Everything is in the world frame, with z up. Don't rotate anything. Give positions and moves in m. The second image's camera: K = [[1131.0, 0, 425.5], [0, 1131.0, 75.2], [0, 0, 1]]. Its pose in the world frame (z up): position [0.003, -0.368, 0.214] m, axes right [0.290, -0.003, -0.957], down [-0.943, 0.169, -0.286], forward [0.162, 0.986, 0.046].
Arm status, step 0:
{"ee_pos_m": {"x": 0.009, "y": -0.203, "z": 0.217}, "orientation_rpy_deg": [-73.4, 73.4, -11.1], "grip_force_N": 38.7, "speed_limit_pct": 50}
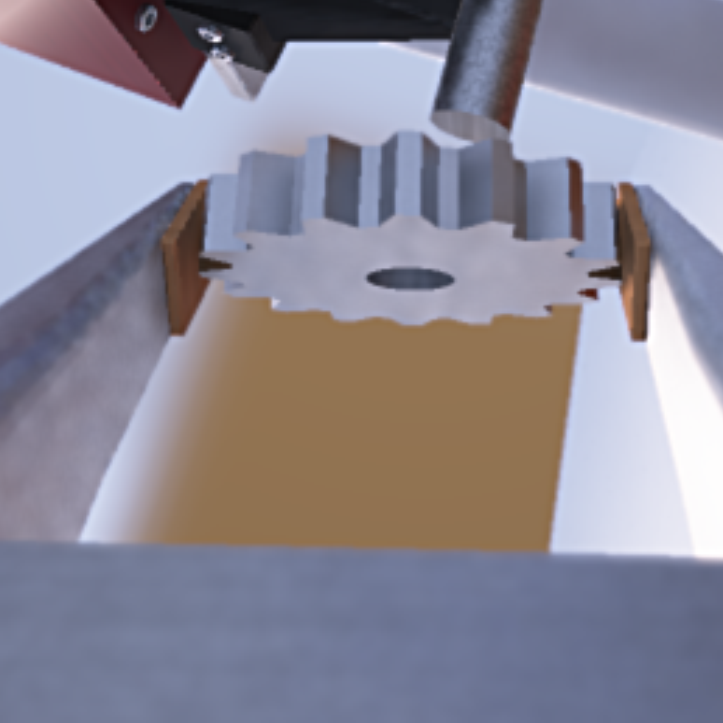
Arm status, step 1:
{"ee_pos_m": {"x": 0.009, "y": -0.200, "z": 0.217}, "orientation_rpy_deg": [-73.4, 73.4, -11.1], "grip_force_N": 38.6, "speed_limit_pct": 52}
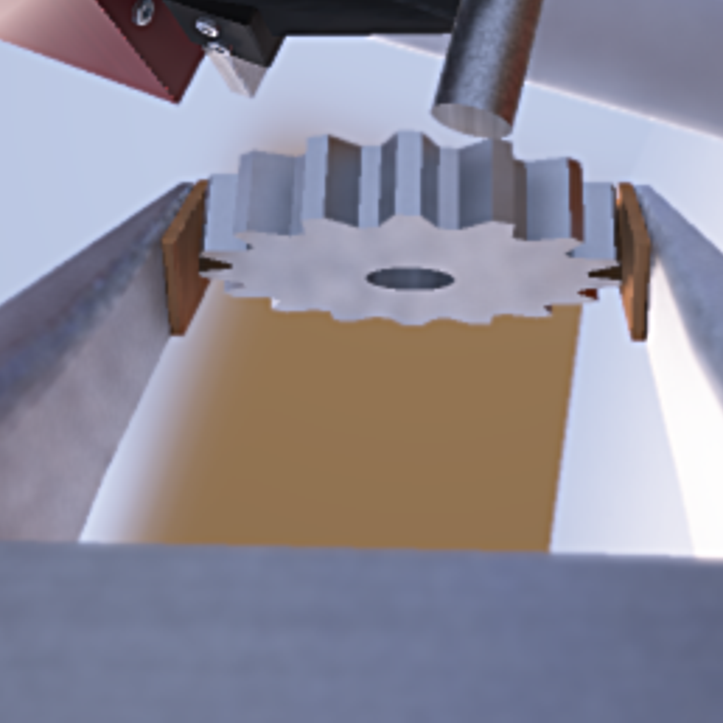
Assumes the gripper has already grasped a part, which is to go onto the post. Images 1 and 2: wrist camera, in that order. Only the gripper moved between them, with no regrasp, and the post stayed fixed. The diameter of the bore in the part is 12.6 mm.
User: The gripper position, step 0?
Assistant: {"x": 0.009, "y": -0.203, "z": 0.217}
